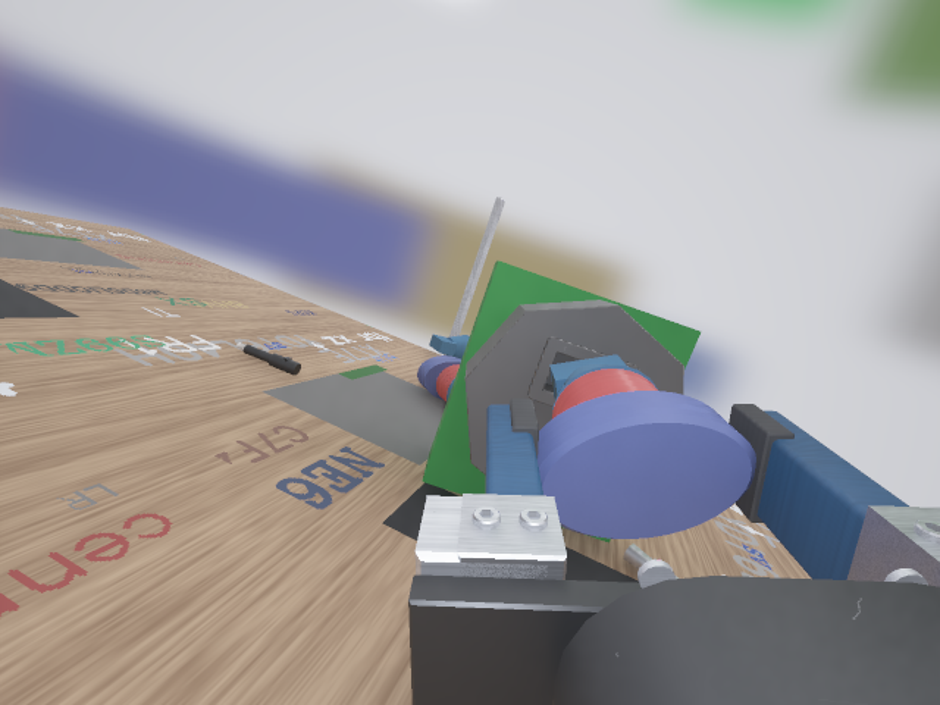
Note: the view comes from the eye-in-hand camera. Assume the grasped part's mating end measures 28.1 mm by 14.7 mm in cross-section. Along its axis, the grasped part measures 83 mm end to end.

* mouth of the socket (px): (583,382)
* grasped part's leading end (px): (584,375)
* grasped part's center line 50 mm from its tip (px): (613,427)
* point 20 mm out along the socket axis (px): (594,394)
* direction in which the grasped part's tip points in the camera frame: [0.04, -0.29, 0.96]
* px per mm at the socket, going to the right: 2.3
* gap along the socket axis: 9.0 mm
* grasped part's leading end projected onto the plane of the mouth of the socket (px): (580,370)
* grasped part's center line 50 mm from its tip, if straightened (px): (618,410)
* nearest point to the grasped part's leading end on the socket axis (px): (588,388)
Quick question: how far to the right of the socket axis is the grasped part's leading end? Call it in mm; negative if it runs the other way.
-1.7
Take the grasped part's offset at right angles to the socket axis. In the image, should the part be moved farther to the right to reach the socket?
Yes
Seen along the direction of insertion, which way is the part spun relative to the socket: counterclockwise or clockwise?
It's spun counterclockwise.
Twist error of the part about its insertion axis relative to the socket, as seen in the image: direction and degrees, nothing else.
counterclockwise 29°
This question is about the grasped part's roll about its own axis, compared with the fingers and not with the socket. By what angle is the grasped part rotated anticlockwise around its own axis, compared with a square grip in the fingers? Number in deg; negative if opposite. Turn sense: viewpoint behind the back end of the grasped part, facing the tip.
11
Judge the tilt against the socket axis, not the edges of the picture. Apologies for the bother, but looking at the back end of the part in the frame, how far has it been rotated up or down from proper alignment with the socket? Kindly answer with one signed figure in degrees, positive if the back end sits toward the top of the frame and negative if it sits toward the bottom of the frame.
-7°
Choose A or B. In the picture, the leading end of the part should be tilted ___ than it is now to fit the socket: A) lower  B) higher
A
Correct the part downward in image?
Yes
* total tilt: 7°
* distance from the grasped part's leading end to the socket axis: 5.8 mm
